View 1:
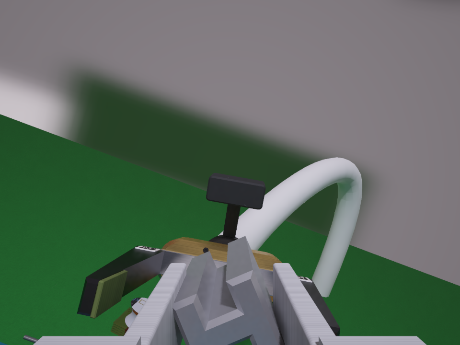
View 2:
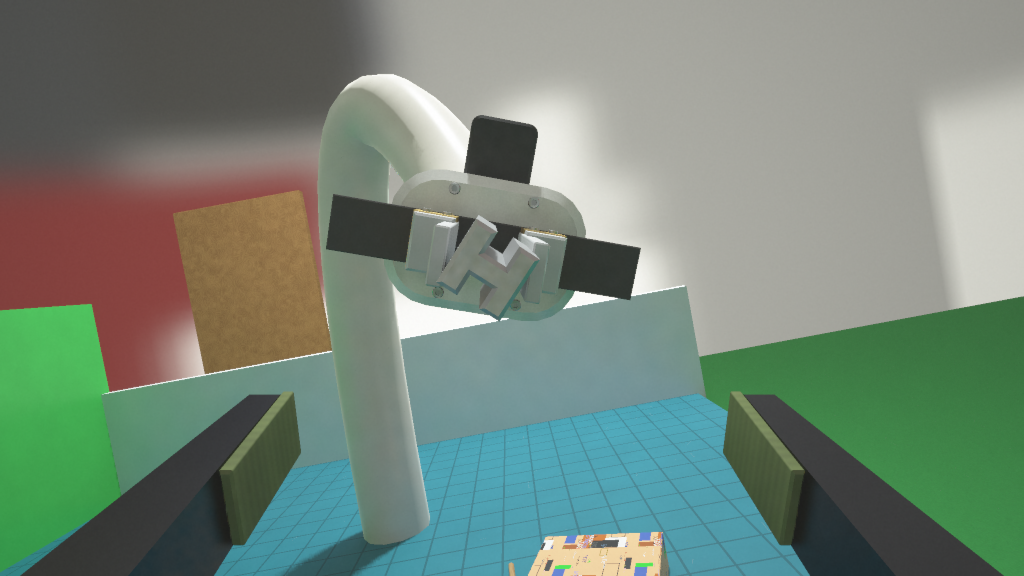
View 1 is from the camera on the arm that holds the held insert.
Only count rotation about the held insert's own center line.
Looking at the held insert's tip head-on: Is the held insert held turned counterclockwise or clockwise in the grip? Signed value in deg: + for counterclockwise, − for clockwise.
-23

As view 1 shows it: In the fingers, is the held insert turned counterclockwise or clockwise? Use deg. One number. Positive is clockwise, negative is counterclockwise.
-23

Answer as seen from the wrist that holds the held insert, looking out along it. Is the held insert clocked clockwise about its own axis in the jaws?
no

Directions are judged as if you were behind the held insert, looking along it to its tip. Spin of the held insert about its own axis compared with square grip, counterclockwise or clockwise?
counterclockwise

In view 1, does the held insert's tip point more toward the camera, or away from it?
away
